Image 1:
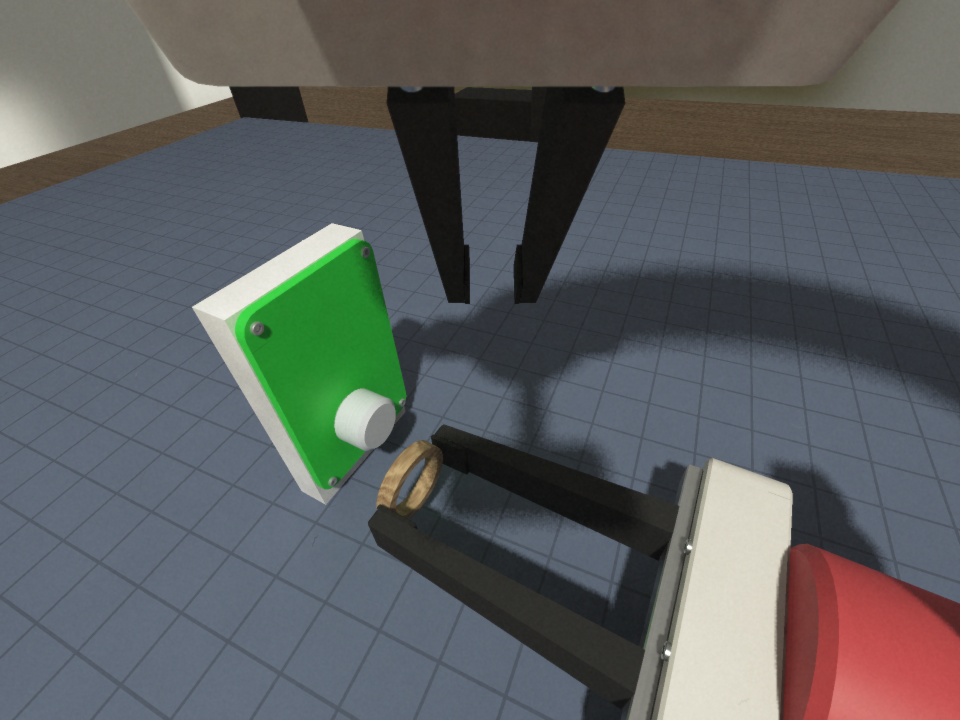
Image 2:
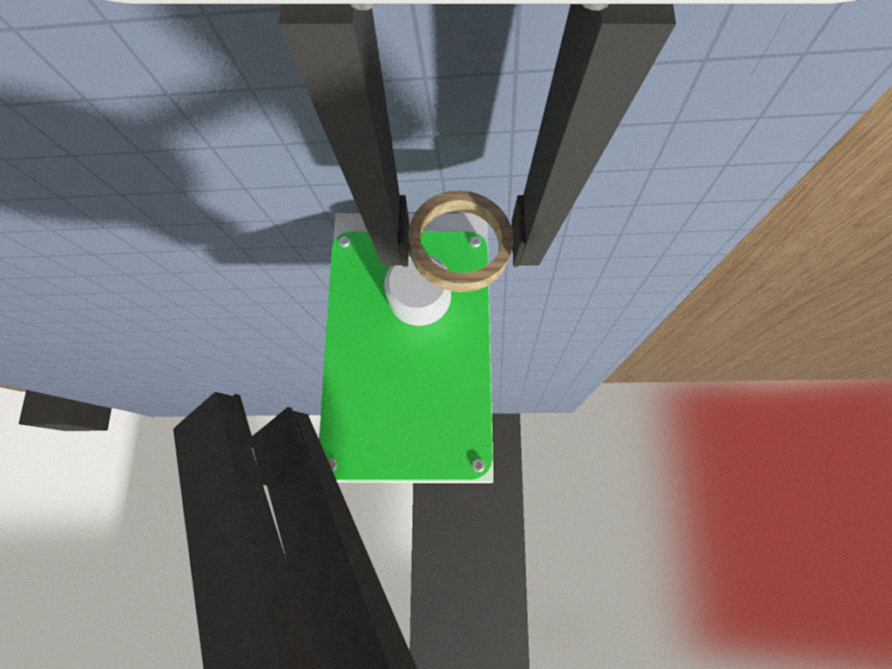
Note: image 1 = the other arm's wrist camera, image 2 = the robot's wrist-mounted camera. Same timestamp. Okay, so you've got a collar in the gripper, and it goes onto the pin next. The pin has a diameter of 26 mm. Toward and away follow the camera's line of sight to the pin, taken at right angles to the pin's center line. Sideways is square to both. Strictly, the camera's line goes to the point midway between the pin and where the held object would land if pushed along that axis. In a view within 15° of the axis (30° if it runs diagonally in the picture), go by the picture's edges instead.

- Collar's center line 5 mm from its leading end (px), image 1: (414, 483)
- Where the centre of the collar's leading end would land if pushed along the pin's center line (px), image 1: (360, 455)
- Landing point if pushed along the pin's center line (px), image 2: (457, 273)
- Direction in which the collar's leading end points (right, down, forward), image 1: [-0.84, -0.37, 0.39]
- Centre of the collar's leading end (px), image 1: (405, 477)
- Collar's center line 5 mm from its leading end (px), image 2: (460, 238)
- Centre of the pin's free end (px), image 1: (380, 426)
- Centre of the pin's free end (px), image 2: (417, 281)
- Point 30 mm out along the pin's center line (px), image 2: (412, 247)
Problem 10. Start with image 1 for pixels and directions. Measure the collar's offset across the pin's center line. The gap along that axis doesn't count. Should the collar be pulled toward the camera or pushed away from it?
pushed
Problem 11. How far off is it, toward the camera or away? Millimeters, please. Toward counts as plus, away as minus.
+4.0 mm
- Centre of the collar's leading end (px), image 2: (459, 245)
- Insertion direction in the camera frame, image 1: [-0.88, -0.30, 0.38]
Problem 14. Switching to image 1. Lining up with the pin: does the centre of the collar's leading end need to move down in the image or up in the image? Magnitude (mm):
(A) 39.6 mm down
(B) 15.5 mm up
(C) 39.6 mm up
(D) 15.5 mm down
B
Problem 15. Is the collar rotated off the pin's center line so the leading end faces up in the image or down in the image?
Up
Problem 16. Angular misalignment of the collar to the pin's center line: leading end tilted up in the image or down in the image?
Up
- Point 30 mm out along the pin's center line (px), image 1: (435, 450)
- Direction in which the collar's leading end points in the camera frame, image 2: [-0.07, 0.33, 0.94]
